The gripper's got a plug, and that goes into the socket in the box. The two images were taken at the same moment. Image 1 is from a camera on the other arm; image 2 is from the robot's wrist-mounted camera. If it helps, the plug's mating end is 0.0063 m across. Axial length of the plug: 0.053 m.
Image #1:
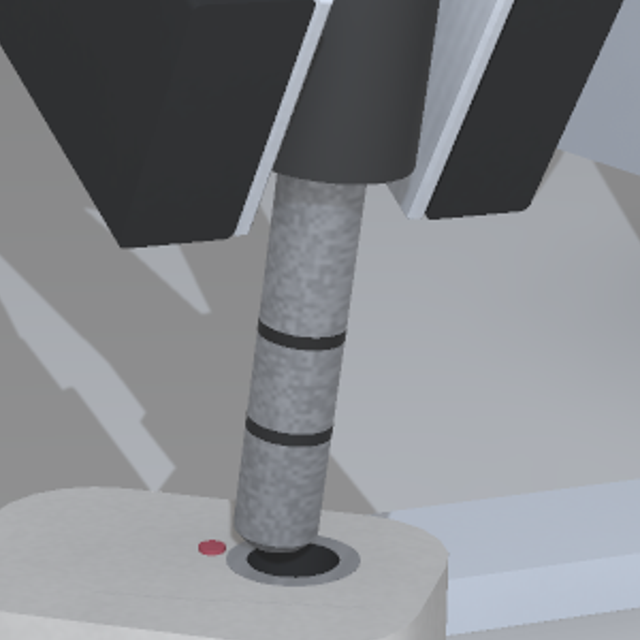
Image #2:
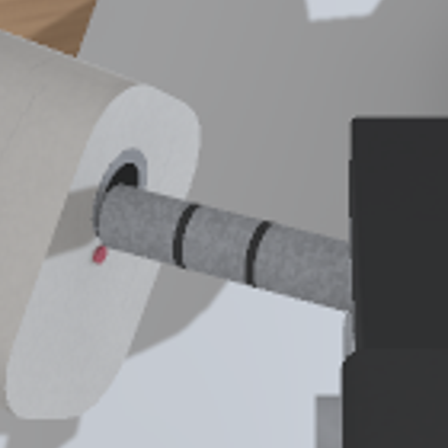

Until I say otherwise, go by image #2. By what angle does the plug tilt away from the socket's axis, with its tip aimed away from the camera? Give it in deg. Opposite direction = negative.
-1
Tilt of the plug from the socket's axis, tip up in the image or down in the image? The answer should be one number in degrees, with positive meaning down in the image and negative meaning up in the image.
7
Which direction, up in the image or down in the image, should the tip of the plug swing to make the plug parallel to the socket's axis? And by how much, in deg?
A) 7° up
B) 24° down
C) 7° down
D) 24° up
A
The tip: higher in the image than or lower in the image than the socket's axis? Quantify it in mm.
2 mm lower
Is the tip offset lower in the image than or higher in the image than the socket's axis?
Lower
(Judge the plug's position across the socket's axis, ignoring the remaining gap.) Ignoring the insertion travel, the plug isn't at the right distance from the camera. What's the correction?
Move it farther from the camera.
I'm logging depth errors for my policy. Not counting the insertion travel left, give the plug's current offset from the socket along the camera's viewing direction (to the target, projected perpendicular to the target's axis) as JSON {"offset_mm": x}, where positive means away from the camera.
{"offset_mm": -2}
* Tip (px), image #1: (274, 539)
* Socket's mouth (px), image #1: (293, 559)
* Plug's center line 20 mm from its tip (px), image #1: (307, 288)
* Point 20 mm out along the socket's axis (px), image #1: (295, 298)
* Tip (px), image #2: (105, 213)
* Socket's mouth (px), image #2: (120, 195)
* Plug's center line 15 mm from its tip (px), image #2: (244, 249)
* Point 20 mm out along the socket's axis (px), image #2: (294, 266)
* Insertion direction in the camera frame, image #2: [-0.87, -0.39, 0.32]
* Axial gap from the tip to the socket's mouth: 0 mm
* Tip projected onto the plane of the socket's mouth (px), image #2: (102, 212)
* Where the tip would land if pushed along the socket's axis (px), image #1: (274, 544)
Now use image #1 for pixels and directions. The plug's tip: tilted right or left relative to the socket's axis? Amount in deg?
6° left
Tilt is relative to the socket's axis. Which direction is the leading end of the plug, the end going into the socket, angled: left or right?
left
